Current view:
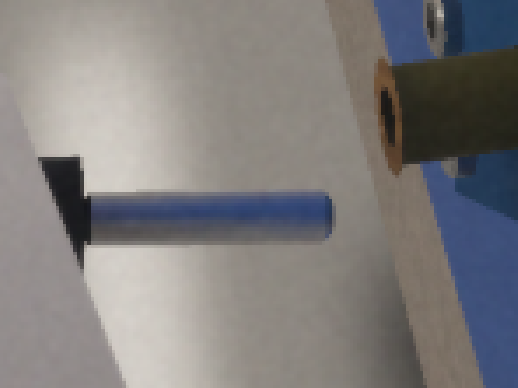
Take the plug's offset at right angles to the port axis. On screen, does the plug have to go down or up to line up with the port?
Up

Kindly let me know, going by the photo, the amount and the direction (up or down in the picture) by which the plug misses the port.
Down, 6.4 mm

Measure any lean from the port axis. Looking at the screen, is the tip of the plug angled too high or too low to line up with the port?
Too low

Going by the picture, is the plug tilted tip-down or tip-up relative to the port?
tip-down

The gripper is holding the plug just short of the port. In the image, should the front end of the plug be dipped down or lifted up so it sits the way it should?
up

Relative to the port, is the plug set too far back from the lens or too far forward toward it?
Too far back from the lens, 3.6 mm.

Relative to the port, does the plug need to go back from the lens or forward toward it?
Forward toward the lens, 3.6 mm.
